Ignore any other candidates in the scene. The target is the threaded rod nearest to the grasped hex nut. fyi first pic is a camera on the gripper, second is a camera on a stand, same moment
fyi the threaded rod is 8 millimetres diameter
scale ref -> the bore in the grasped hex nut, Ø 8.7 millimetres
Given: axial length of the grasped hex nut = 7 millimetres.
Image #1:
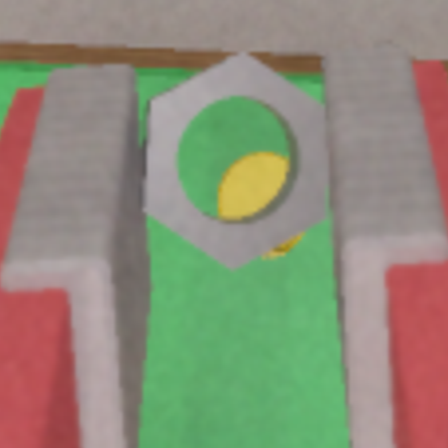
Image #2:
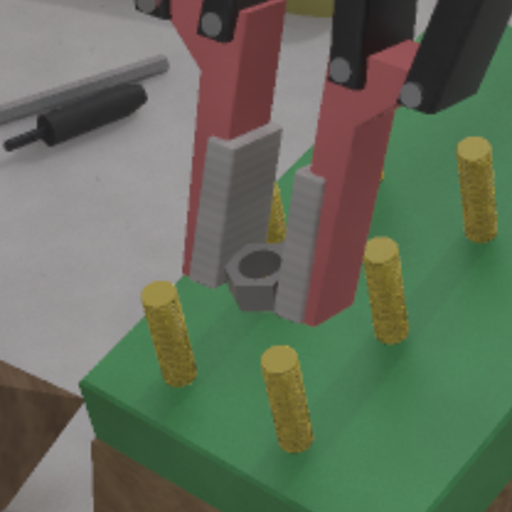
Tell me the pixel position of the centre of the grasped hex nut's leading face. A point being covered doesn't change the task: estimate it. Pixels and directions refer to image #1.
[230, 156]
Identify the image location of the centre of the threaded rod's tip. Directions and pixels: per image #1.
[263, 198]
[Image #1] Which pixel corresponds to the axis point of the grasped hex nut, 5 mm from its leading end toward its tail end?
[236, 159]
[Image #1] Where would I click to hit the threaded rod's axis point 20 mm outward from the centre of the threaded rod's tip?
[258, 183]
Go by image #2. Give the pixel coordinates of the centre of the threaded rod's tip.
[278, 359]
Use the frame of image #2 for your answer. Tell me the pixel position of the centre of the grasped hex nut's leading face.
[265, 290]
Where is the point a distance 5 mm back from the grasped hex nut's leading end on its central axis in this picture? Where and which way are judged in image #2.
[261, 271]
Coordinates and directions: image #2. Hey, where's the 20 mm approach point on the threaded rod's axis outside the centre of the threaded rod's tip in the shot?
[265, 296]
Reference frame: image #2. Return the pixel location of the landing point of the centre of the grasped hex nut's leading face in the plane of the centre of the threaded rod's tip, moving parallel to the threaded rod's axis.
[282, 368]
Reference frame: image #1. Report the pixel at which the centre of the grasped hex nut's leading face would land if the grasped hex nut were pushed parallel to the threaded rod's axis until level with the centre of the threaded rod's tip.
[239, 179]
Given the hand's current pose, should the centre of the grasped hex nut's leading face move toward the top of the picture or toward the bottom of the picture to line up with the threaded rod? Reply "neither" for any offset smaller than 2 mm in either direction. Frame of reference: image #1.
neither
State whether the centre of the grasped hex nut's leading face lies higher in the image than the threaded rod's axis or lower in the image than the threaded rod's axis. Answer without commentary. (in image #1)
Higher
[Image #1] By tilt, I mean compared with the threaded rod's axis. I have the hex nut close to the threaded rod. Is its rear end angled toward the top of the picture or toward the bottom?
Bottom
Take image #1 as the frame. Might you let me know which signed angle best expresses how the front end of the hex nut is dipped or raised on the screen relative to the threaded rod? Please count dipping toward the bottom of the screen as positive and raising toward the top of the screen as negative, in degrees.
-6.1°
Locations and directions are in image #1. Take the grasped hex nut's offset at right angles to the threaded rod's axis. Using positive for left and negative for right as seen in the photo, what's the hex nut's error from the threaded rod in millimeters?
+2 mm
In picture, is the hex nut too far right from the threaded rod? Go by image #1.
No
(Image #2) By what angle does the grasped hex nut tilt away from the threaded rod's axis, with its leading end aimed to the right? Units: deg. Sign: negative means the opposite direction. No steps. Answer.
0.5
